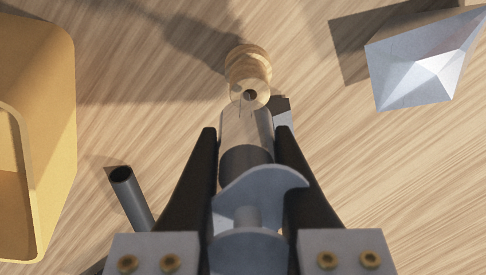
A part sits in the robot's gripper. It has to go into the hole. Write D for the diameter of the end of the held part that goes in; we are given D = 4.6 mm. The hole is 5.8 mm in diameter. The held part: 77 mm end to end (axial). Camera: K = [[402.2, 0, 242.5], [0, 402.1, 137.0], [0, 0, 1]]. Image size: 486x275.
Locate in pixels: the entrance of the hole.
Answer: [249, 95]
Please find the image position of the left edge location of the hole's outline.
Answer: [242, 95]
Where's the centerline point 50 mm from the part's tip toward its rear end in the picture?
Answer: [246, 185]
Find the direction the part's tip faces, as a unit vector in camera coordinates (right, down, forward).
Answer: [-0.01, -0.60, 0.80]
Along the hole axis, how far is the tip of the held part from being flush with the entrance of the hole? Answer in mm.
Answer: 2.4 mm
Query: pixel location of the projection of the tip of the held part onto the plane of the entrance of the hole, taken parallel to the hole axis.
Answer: [244, 92]
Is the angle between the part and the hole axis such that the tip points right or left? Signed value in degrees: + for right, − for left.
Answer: 1
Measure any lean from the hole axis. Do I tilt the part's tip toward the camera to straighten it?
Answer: Yes.
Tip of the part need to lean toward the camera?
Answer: Yes
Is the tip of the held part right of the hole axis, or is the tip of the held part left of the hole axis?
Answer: left
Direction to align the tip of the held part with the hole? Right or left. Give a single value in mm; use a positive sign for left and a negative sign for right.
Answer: -1.9
